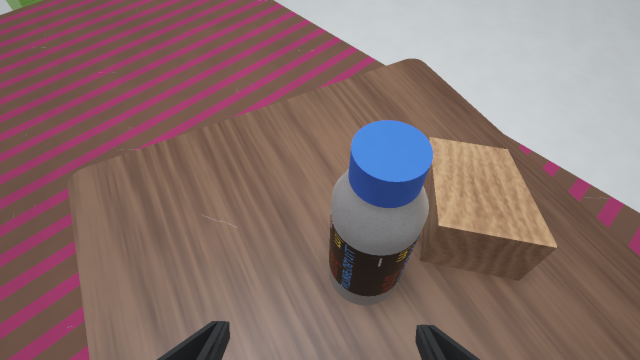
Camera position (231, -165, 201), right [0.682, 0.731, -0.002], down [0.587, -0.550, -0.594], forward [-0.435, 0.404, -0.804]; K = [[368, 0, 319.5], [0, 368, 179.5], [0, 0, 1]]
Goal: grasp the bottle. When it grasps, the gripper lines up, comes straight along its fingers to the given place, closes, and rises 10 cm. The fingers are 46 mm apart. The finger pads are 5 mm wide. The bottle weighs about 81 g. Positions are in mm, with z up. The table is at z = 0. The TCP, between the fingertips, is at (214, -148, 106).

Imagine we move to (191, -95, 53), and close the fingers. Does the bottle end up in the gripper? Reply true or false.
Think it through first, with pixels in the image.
Open fingertips: (321, 238) and (424, 239)
Their height above the table: 53 mm
Way in: clear.
The fingers overlap it by 19 mm from their tips.
Width at the pads: 37 mm
Once gripped, the pads press on it about 15° from head-on.
Weight: about 81 g
Center of mass: (372, 231)
The pads can hold that.
Answer: true

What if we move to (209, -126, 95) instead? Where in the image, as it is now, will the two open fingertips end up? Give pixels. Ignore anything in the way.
(288, 274) and (442, 277)

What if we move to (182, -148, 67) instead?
(200, 291) and (325, 293)

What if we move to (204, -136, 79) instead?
(259, 300) and (398, 303)

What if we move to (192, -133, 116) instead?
(221, 216) and (392, 219)

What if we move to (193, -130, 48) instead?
(265, 296) and (374, 298)
